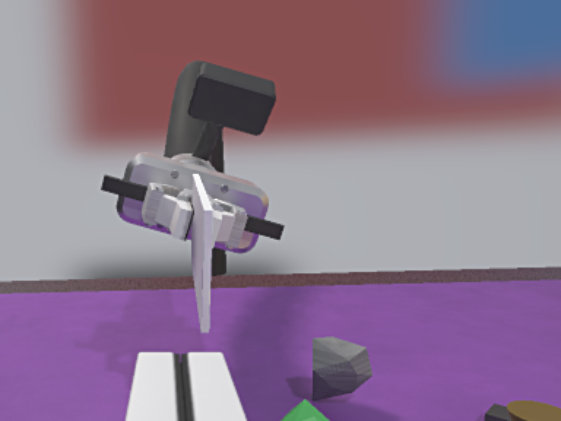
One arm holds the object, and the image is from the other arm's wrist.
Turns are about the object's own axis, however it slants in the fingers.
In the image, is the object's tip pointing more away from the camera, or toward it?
toward
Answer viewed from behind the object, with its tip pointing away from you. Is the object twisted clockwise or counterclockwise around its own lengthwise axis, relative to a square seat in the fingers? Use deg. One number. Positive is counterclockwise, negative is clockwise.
-16
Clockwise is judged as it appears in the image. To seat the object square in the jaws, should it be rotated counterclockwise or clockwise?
clockwise
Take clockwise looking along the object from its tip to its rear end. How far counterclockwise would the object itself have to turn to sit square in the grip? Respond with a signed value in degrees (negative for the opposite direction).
-16
